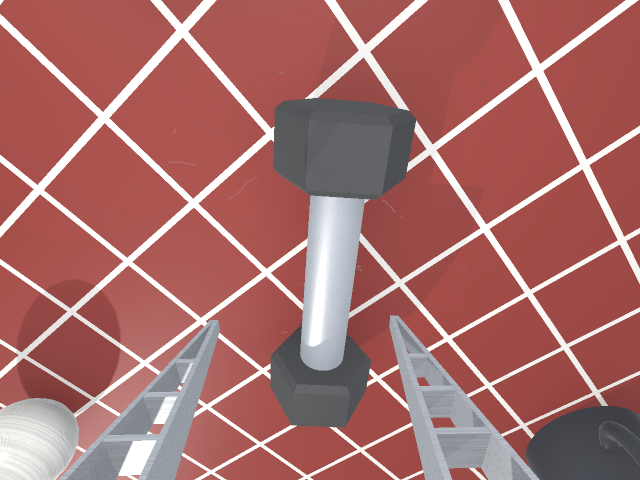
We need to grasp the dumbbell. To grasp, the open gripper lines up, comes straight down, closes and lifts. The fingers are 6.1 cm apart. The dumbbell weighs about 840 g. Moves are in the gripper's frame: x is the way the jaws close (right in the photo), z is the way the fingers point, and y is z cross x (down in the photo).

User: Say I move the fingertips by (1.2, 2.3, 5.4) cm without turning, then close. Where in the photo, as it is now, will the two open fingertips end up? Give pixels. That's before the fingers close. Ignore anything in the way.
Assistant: (274, 290) and (391, 287)

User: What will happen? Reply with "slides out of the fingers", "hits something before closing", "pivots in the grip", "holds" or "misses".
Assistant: holds
